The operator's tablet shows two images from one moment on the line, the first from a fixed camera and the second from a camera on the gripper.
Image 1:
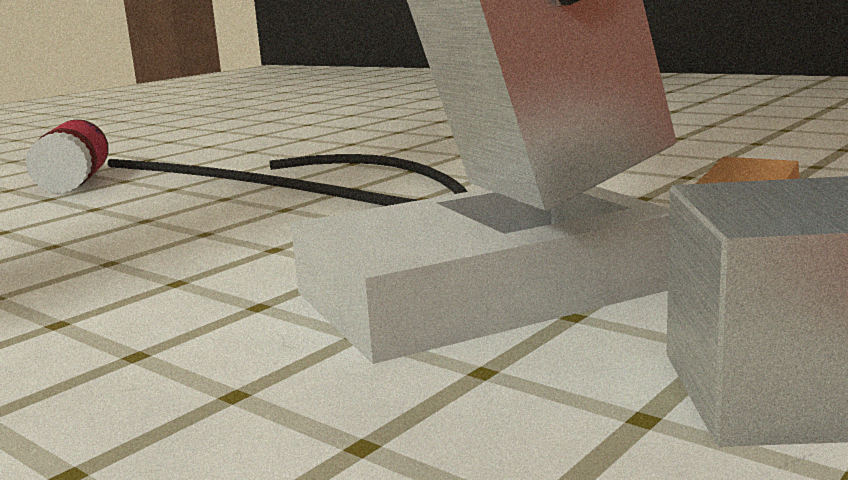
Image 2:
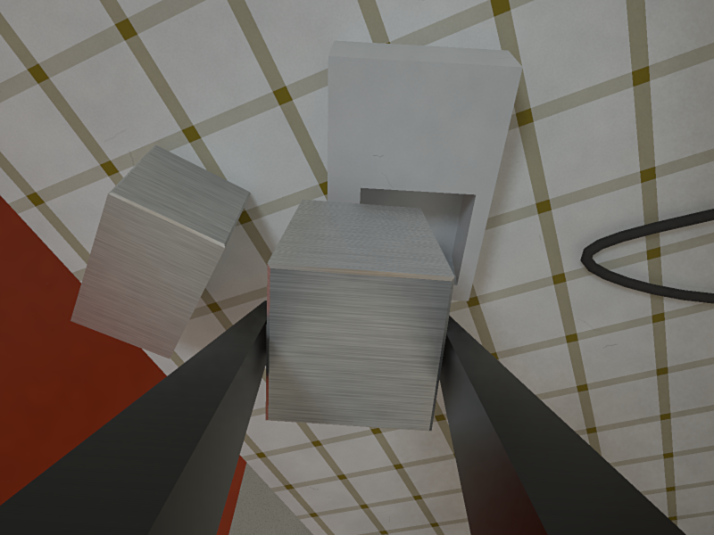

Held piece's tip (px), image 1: (568, 166)
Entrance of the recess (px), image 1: (529, 205)
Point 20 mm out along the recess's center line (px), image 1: (528, 147)
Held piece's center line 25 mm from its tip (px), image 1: (546, 91)
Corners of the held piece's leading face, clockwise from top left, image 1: (473, 184), (585, 128), (673, 145), (546, 211)
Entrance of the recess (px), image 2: (412, 239)
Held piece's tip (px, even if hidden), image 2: (357, 259)
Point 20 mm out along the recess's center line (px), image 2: (414, 265)
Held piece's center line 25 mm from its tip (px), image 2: (356, 280)
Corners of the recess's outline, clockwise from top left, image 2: (360, 187), (476, 194), (457, 285), (355, 279)
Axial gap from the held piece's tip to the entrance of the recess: 17.6 mm
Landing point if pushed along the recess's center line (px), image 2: (359, 236)
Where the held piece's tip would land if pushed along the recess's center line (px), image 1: (569, 220)

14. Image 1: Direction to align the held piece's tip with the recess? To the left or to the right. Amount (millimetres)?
Left, 12.7 mm

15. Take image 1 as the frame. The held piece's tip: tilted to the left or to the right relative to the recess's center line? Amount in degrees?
Right, 15 deg

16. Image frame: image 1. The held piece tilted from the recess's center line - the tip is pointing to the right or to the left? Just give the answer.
Right

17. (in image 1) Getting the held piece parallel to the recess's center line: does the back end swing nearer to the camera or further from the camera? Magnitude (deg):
Further, 8 deg

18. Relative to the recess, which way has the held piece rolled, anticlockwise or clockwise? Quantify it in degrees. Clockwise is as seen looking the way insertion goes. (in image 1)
Clockwise, 1 deg

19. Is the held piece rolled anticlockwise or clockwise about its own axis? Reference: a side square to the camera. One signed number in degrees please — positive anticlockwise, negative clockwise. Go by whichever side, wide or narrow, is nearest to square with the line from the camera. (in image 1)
+28

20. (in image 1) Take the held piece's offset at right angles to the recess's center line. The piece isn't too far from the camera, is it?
No, it isn't.

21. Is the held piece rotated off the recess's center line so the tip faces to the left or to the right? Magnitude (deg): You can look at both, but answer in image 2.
Left, 3 deg

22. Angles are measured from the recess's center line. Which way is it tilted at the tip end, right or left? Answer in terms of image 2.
left
